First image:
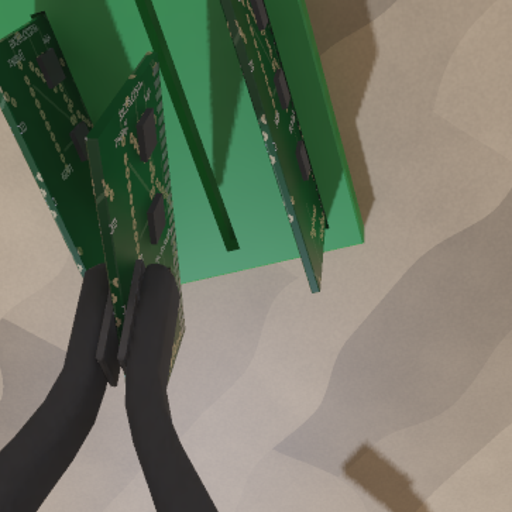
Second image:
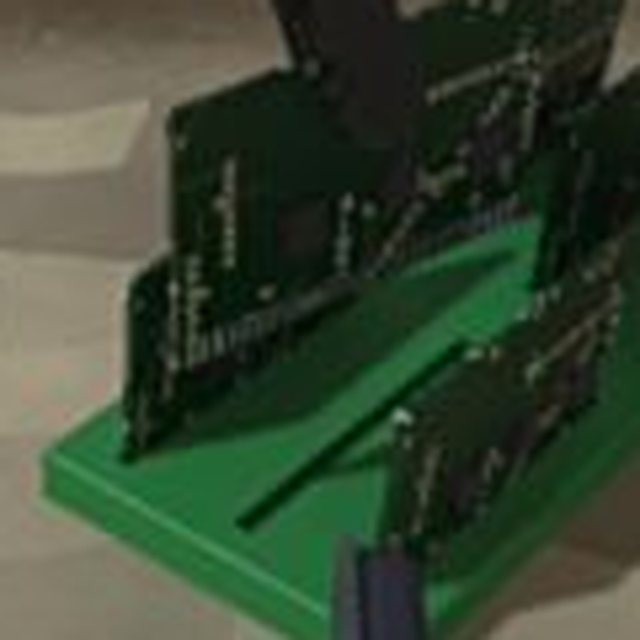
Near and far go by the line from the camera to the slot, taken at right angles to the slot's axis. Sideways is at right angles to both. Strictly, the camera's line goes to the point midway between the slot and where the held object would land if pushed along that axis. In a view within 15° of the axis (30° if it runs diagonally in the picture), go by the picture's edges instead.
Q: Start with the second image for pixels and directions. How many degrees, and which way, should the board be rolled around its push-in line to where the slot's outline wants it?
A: 16° counterclockwise.
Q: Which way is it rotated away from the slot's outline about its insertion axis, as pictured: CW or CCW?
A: CW
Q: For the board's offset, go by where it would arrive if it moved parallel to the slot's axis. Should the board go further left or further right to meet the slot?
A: right
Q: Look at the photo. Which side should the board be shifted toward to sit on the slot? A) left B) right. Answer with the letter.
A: B
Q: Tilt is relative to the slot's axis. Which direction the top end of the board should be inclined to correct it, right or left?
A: It should be inclined to the right.
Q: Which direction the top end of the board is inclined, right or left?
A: It is inclined to the left.
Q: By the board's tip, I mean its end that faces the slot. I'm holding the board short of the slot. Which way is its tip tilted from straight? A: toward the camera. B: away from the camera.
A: B
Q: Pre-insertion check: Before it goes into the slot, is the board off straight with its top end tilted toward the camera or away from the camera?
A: Its top end is tilted 2° toward the camera.
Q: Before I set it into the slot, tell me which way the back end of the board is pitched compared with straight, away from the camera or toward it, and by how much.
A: Toward the camera by 2°
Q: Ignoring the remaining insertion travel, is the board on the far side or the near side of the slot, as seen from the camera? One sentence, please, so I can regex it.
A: It is on the near side.
